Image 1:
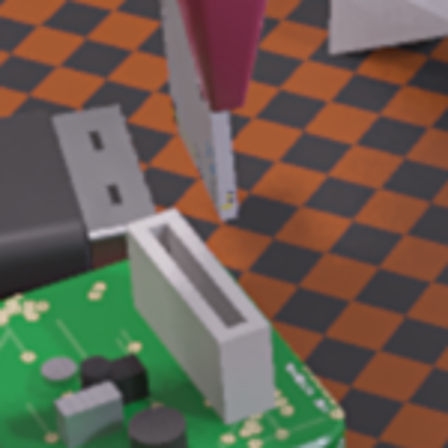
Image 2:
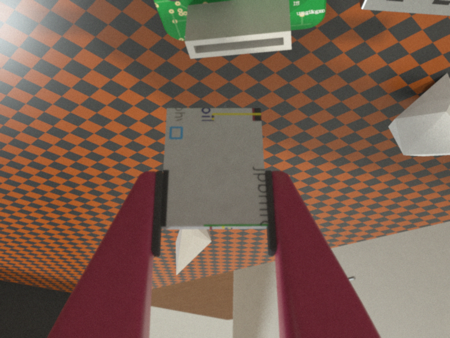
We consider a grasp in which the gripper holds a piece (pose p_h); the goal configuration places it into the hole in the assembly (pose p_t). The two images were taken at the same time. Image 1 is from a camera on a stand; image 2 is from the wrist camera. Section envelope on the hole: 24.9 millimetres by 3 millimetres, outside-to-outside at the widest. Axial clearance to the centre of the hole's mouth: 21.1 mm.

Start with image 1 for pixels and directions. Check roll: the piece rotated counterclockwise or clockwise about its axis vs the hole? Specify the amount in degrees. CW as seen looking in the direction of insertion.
clockwise, 10°
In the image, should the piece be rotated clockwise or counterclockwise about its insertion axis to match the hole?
counterclockwise
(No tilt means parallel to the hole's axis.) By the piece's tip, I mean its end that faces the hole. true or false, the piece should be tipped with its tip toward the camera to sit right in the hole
false
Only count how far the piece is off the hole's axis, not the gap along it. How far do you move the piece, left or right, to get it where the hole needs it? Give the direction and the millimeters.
2.3 mm left
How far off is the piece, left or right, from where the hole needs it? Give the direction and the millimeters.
2.3 mm right
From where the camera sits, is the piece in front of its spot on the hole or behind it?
in front
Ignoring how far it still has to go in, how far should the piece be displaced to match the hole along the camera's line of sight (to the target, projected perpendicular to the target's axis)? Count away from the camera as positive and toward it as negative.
+5.7 mm
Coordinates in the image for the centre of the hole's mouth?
[196, 274]
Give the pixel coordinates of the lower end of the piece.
[205, 168]
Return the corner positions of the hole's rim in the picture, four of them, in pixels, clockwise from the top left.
[146, 228], [167, 221], [248, 321], [227, 329]
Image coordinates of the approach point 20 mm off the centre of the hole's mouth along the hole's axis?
[185, 150]
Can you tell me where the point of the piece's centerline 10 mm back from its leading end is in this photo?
[198, 102]
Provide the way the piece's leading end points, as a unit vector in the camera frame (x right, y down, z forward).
[0.01, 0.81, 0.59]
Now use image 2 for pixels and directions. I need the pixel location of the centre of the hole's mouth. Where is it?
[238, 45]
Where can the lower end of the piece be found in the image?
[213, 110]
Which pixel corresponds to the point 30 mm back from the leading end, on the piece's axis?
[214, 219]
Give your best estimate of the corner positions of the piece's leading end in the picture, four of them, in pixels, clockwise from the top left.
[166, 107], [260, 107], [259, 112], [167, 112]
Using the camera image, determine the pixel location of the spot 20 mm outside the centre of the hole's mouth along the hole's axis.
[237, 104]
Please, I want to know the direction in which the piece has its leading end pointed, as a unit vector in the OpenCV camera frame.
[-0.01, -0.89, 0.46]
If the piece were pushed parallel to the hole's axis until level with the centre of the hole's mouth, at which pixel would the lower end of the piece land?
[216, 47]
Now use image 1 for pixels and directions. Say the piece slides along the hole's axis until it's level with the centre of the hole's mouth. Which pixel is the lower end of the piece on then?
[216, 299]
